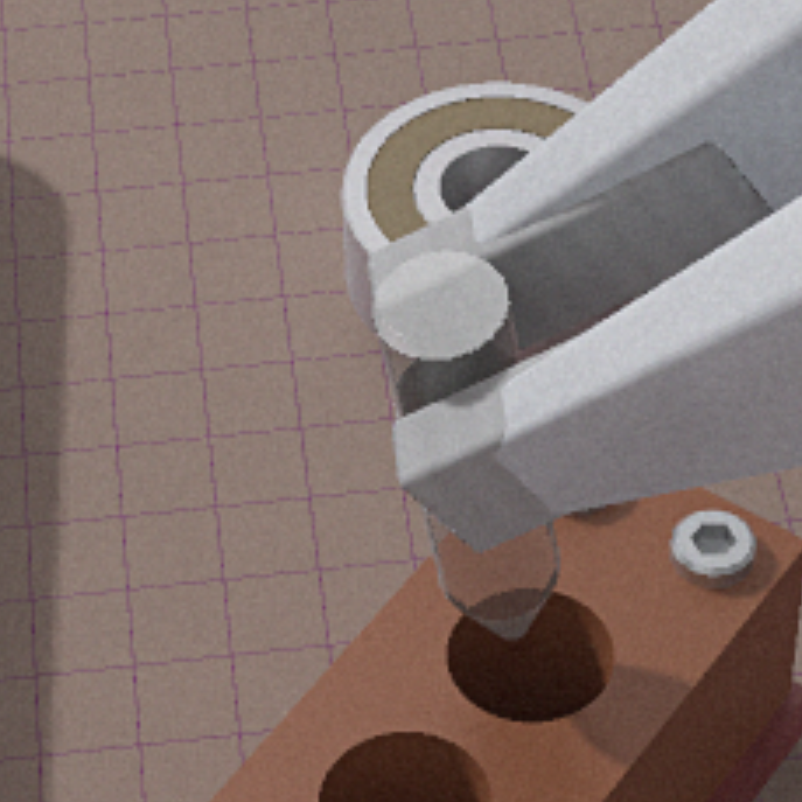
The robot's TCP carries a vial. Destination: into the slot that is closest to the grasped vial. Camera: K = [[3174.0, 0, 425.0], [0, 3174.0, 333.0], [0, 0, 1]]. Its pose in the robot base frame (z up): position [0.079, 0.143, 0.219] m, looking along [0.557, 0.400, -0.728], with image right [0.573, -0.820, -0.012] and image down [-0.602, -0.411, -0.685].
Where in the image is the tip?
[512, 627]
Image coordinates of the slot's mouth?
[530, 654]
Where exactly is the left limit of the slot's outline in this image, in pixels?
[446, 652]
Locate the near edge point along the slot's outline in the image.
[529, 722]
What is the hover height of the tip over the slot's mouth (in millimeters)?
2 mm
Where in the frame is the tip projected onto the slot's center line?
[530, 637]
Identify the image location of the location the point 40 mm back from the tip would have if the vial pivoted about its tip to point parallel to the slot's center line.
[517, 258]
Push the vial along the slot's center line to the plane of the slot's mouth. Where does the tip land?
[512, 644]
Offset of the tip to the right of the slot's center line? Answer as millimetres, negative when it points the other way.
-1
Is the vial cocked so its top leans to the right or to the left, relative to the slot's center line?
left
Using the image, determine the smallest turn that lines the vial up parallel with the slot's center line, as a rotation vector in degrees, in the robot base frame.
[3, 9, 0]
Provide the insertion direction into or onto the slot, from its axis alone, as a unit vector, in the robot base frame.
[0.00, 0.00, -1.00]
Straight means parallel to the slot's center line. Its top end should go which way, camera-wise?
Away from the camera.
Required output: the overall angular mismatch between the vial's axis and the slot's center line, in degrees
9 degrees
